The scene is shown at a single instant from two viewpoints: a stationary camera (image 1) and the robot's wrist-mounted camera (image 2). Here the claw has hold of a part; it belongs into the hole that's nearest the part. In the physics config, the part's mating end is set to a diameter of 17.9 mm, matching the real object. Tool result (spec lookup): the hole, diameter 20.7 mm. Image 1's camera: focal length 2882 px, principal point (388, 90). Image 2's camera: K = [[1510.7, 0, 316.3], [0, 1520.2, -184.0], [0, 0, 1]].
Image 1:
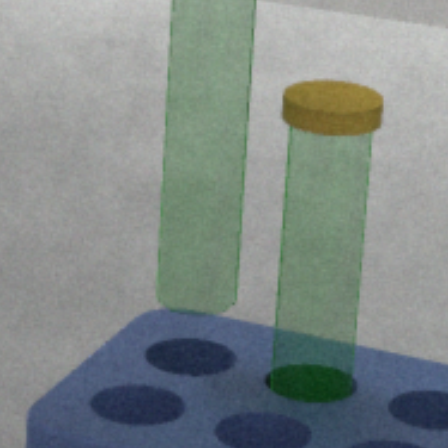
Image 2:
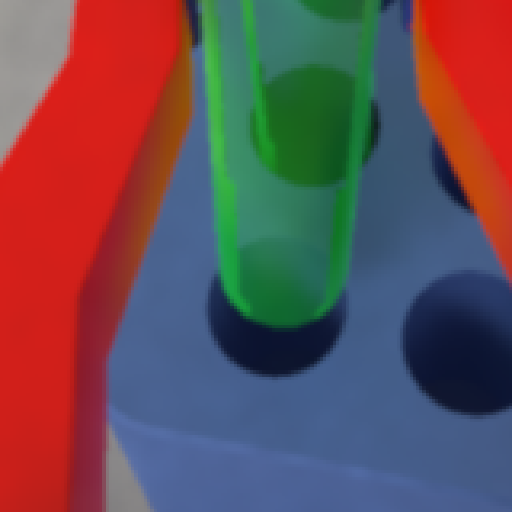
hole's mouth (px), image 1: (190, 356)
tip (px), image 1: (196, 300)
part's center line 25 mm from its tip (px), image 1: (202, 197)
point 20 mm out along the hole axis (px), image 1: (196, 274)
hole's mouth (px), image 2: (277, 305)
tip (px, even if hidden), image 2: (283, 264)
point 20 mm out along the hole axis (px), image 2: (270, 255)
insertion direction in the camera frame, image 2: [0.02, 0.59, 0.81]
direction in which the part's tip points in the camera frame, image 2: [-0.03, 0.60, 0.80]
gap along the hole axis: 14.6 mm
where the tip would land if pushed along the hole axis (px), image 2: (287, 299)
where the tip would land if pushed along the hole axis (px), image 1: (192, 360)
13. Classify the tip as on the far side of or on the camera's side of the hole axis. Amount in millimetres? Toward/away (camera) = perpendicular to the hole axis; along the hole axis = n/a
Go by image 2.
0.5 mm to the far side
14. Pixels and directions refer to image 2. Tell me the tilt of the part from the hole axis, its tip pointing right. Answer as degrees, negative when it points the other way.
-3
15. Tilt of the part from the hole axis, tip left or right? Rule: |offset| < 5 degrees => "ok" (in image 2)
ok
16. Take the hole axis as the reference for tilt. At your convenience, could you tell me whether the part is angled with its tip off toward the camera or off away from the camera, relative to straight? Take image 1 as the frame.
Away
